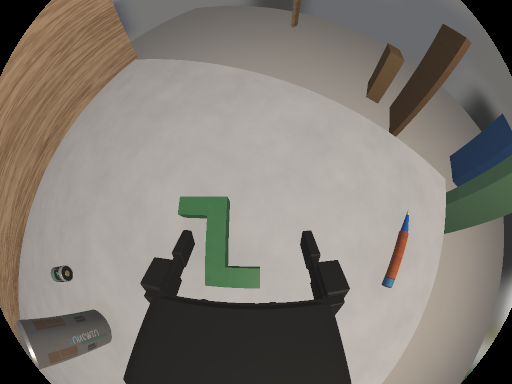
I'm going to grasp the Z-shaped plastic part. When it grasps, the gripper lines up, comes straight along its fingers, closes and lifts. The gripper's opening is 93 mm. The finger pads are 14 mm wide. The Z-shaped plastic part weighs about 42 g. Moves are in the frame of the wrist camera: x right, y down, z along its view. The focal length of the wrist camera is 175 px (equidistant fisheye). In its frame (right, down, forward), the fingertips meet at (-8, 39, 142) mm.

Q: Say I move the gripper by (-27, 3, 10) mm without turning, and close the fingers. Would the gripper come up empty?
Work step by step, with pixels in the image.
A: Open fingertips: (171, 235) and (268, 239)
Their height above the table: 16 mm
Way in: clear.
The fingers overlap it by 8 mm from their tips.
Width at the pads: 17 mm
Once gripped, the pads press on it head-on.
Weight: about 42 g
Center of mass: (217, 241)
The pads can hold that.
Answer: No

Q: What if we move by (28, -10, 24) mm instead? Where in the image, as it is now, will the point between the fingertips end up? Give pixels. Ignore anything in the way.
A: (276, 222)
